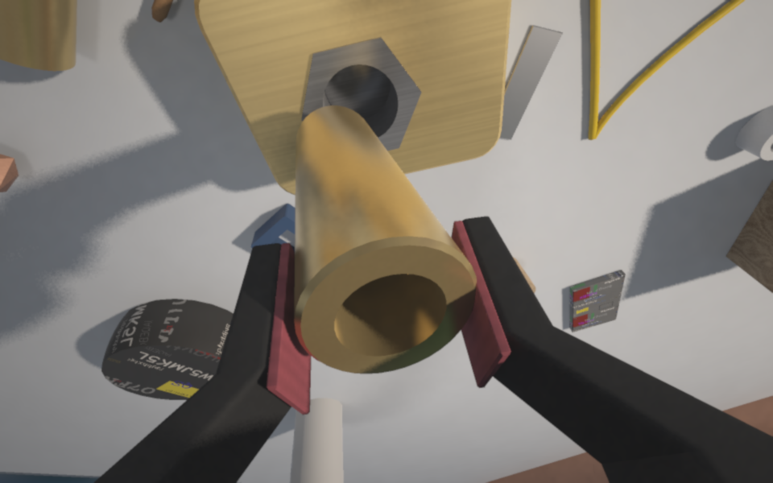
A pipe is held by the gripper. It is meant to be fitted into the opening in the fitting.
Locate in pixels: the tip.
(335, 146)
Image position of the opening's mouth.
(361, 106)
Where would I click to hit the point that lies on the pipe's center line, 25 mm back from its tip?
(344, 173)
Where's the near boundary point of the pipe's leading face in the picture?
(331, 105)
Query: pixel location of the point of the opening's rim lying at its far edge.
(362, 141)
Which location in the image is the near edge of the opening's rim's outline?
(359, 64)
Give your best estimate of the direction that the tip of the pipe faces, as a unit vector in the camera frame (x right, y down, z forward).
[-0.23, -0.55, 0.80]
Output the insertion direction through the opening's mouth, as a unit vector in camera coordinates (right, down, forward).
[-0.12, -0.68, 0.73]
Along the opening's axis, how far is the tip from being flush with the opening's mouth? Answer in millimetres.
15.2 mm
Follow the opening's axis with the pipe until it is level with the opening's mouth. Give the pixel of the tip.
(335, 128)
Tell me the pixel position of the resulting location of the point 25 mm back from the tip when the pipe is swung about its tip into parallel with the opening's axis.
(335, 185)
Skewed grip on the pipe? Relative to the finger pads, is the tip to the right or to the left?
left
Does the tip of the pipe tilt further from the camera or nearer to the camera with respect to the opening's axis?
further
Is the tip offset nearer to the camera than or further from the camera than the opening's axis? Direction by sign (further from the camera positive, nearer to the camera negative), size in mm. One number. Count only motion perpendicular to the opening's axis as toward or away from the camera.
8.2
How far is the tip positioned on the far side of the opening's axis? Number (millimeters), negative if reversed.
8.2
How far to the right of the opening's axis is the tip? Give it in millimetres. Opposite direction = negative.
-10.1
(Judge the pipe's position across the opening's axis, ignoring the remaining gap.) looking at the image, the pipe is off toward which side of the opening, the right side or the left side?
the left side
